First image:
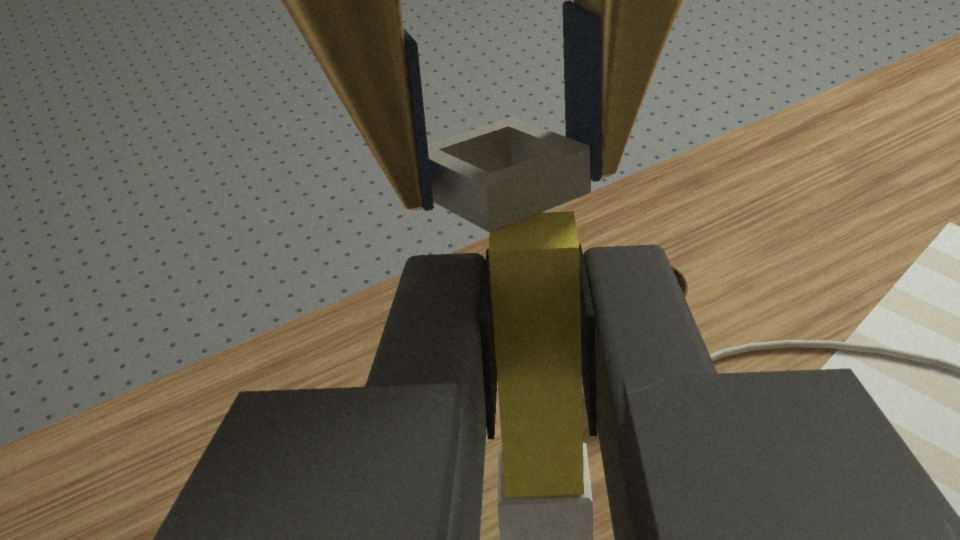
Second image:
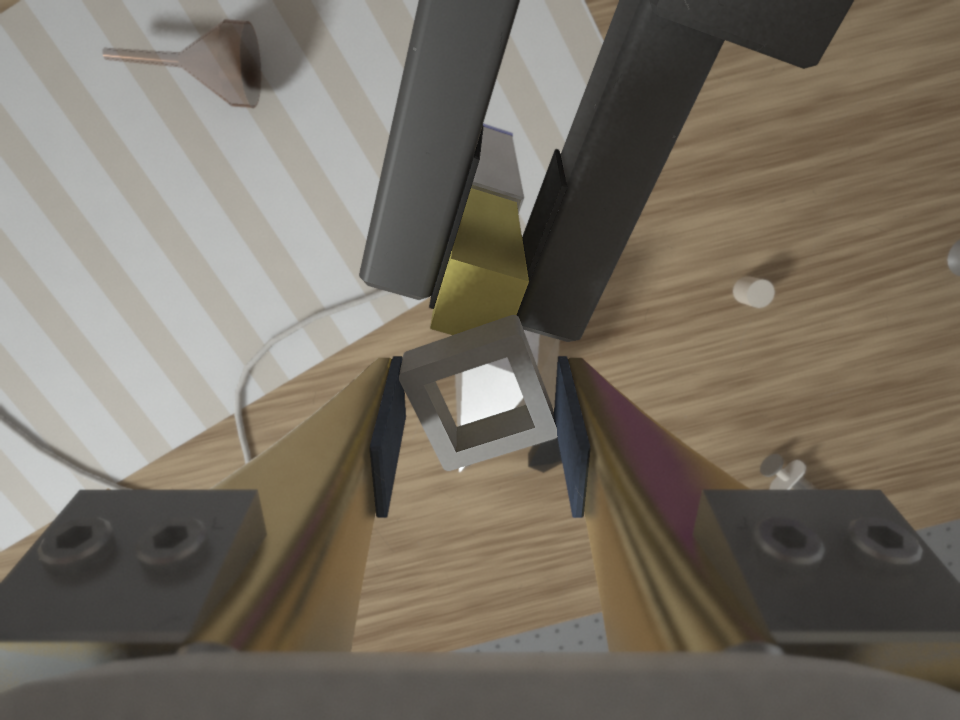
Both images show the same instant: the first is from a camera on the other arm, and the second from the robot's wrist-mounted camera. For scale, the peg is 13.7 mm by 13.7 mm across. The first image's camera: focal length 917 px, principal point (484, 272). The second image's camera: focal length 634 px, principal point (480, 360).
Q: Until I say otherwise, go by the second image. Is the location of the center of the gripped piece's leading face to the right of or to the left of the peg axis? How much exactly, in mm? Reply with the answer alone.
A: 0.6 mm right
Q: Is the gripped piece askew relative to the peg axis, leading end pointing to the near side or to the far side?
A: far side
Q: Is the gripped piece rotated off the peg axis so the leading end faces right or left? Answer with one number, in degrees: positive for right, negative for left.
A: -1
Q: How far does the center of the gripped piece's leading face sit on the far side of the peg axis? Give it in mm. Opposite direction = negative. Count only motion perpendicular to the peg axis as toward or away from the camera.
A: 15.2
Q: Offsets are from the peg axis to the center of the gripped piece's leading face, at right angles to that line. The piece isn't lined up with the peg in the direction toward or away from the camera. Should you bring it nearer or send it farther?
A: Nearer
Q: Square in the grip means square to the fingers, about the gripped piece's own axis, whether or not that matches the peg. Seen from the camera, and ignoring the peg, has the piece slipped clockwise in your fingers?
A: No
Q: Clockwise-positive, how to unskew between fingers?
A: +20°
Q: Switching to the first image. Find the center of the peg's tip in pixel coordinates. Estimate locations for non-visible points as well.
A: (532, 230)
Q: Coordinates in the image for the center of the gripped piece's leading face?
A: (503, 193)
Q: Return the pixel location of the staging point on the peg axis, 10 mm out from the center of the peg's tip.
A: (530, 170)
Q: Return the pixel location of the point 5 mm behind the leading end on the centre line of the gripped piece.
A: (501, 166)
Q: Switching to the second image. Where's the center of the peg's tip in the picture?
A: (478, 305)
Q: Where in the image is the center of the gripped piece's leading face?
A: (479, 382)
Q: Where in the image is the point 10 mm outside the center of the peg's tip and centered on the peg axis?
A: (477, 332)
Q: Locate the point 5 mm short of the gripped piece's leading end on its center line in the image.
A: (480, 397)
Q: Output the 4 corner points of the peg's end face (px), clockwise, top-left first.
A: (450, 258), (528, 281), (503, 349), (429, 329)
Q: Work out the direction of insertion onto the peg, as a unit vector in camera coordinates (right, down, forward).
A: [0.01, -0.50, 0.87]
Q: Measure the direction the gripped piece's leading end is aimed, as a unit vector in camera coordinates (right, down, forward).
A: [-0.01, -0.47, 0.88]
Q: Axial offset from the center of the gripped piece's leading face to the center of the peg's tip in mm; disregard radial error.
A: 0.7 mm
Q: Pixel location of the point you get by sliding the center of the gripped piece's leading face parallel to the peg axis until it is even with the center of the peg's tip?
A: (480, 380)
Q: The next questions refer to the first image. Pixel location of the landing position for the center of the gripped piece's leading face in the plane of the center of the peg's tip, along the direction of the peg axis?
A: (503, 196)
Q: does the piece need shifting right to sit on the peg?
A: yes
